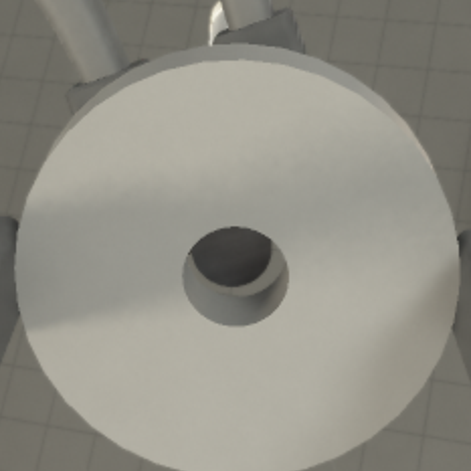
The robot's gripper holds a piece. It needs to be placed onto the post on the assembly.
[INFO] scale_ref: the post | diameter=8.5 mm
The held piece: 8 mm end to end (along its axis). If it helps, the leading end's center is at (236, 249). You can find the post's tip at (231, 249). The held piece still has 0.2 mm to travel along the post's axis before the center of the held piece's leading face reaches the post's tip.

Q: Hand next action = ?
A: It's lined up and straight, so push it straight on.
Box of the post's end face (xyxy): [191, 211, 271, 286]
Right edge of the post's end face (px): (271, 250)
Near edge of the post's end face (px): (232, 211)
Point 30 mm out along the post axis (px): (227, 371)
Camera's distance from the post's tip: 15.2 cm
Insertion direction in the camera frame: [0.05, -0.25, 0.97]
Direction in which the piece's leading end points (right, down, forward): [0.05, -0.25, 0.97]
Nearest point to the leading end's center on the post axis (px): (231, 250)
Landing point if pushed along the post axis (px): (236, 248)
